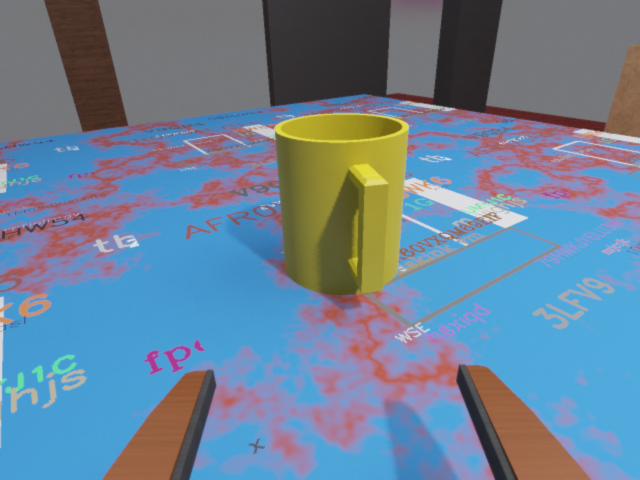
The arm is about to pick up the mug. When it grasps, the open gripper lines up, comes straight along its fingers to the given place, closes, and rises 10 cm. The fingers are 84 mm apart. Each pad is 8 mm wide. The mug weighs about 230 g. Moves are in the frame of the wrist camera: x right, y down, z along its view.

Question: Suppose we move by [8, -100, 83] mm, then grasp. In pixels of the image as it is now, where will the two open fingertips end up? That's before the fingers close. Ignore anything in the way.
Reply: [268, 145] and [420, 141]

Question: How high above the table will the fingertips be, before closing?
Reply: 91 mm

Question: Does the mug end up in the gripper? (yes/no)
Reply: no
